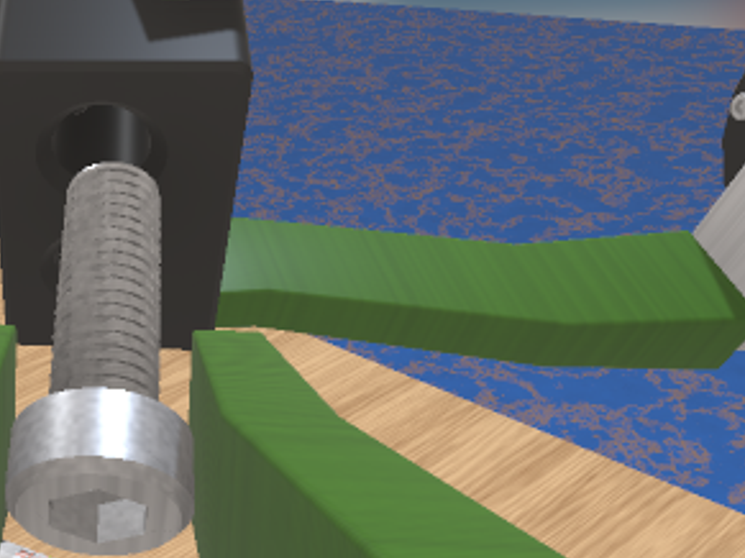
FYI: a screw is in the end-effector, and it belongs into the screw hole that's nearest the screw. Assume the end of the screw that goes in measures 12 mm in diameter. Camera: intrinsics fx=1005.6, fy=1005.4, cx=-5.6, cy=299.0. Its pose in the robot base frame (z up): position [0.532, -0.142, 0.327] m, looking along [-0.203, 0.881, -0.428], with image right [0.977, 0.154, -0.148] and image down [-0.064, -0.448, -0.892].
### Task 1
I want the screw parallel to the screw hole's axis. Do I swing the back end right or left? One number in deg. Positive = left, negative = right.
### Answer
-1
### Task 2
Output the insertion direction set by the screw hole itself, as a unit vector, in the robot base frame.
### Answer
[0.00, 0.93, 0.37]
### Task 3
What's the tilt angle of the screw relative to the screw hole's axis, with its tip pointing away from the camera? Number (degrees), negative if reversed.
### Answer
-1
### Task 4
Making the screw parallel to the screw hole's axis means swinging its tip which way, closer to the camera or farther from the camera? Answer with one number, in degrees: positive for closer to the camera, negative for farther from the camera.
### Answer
-1
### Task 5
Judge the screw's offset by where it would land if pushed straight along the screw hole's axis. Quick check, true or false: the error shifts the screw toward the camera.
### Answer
False
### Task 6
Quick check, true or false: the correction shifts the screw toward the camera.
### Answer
True
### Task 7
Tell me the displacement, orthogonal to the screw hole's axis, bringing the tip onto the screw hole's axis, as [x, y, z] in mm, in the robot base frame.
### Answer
[-1.0, -1.9, 4.7]
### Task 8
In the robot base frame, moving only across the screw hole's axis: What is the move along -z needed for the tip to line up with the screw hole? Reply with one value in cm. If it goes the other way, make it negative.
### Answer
-0.5
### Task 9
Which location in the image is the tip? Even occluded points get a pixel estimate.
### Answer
(113, 194)
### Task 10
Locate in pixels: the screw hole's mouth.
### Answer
(101, 154)
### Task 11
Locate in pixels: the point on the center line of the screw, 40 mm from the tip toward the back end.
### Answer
(100, 468)
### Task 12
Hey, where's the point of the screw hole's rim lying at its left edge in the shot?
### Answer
(51, 154)
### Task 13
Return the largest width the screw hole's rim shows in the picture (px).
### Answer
99 px
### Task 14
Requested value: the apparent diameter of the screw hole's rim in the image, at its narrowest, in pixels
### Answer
76 px
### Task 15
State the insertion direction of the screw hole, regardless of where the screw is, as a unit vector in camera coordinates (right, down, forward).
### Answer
[0.09, -0.74, 0.66]
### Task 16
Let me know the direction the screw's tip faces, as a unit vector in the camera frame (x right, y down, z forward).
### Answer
[0.11, -0.76, 0.64]
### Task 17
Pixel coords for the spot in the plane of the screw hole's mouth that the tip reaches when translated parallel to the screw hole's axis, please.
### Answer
(113, 184)
